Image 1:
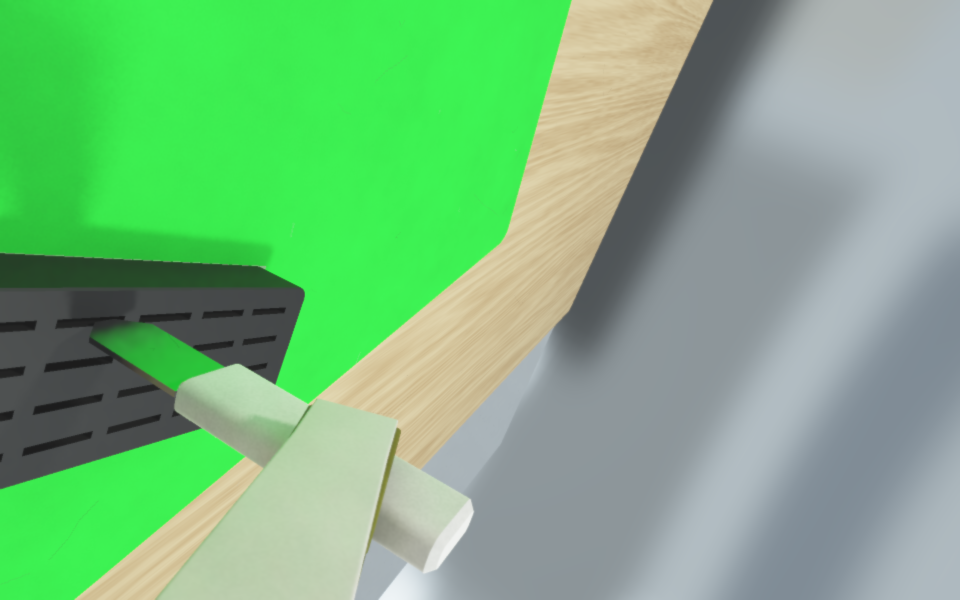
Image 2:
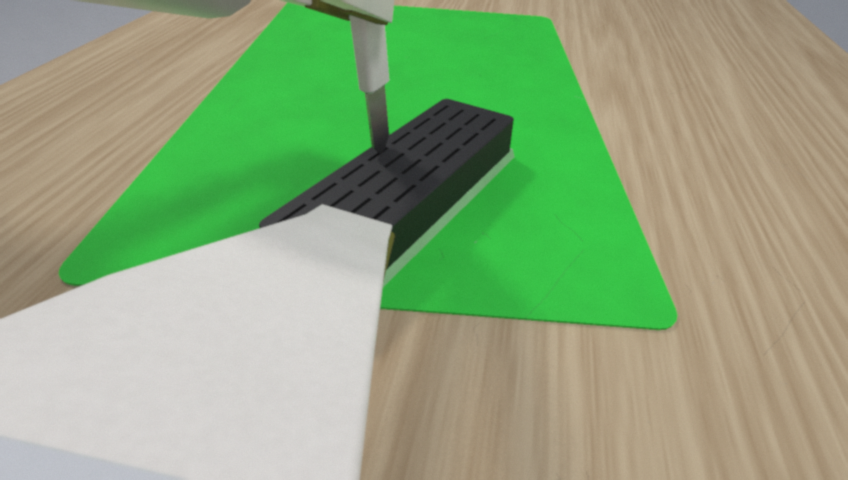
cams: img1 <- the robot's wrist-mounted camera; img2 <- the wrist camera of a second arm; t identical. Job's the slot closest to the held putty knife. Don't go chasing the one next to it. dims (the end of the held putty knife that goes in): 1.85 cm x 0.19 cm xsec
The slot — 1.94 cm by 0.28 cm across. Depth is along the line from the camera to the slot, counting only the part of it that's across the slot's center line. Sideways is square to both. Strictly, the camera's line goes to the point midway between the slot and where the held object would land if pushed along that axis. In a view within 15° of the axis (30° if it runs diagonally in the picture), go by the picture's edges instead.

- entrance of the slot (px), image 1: [92, 322]
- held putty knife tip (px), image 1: [104, 321]
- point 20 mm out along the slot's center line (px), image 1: [138, 350]
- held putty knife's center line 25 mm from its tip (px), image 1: [161, 357]
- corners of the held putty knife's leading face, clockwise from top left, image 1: [94, 322], [114, 318], [113, 321], [94, 325]
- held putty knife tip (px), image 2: [381, 151]
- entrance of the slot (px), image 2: [378, 153]
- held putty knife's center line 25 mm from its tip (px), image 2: [377, 115]
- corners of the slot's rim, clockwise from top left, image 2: [366, 160], [386, 146], [389, 148], [370, 161]
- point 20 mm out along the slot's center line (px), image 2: [375, 125]
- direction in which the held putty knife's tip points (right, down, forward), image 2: [0.03, 0.73, 0.68]
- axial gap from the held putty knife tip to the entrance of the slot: 0 mm
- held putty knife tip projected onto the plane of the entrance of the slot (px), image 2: [381, 151]
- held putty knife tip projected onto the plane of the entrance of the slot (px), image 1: [104, 321]
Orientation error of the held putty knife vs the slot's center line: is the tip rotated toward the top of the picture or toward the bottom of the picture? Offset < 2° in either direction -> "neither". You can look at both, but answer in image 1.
neither
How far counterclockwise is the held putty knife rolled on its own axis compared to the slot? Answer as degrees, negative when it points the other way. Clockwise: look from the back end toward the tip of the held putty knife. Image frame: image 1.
8
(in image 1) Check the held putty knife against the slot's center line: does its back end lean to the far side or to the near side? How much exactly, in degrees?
0°
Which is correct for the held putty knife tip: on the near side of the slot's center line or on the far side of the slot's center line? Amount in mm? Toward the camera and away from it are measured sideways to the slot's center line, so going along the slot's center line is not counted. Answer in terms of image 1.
far side, 3 mm
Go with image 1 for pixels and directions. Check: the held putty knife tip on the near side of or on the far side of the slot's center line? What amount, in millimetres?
far side, 3 mm
